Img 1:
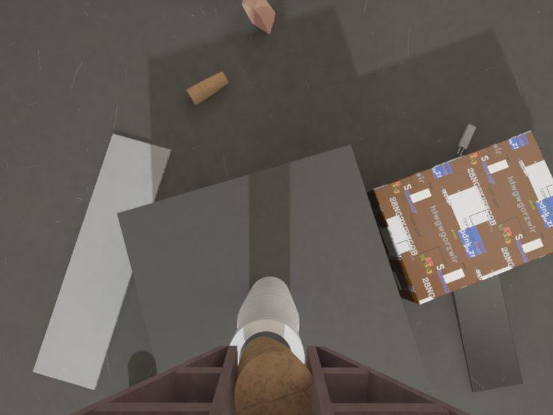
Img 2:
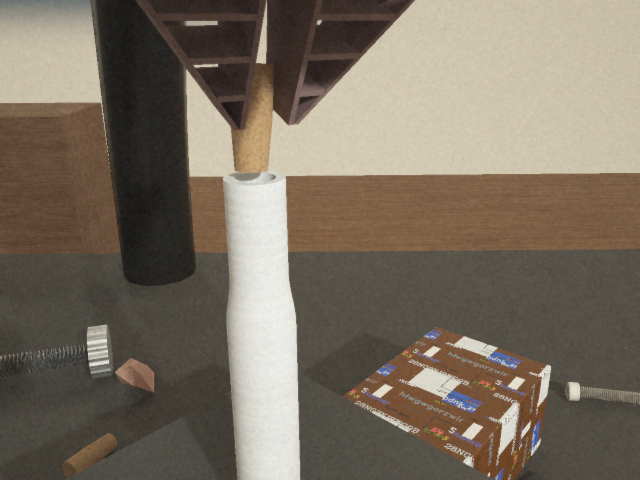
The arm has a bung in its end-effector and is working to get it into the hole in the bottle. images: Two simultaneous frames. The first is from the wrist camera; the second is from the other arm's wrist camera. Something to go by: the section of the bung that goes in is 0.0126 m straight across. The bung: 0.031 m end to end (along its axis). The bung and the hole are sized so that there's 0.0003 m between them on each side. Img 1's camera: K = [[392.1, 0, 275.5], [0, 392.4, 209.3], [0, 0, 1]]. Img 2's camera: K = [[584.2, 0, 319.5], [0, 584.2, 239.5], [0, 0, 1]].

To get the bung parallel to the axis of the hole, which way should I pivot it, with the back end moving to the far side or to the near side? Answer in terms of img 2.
near side
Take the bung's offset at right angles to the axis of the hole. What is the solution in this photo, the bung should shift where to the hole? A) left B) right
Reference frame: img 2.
B
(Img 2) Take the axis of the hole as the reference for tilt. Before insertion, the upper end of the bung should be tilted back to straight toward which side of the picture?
Left
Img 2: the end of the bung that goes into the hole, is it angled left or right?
left
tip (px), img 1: (263, 358)
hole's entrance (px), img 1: (266, 358)
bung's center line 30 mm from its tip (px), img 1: (274, 392)
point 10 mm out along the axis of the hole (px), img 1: (265, 371)
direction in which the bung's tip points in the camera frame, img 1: [-0.10, 0.18, 0.98]
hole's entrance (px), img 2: (254, 177)
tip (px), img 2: (251, 170)
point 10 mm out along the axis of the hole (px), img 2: (252, 144)
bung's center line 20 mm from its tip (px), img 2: (251, 102)
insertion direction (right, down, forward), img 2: [0.01, 0.94, 0.34]
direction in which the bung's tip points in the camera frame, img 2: [-0.03, 0.97, 0.23]
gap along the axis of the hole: 2.1 mm
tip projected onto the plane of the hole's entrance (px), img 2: (251, 177)
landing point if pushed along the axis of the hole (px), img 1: (263, 355)
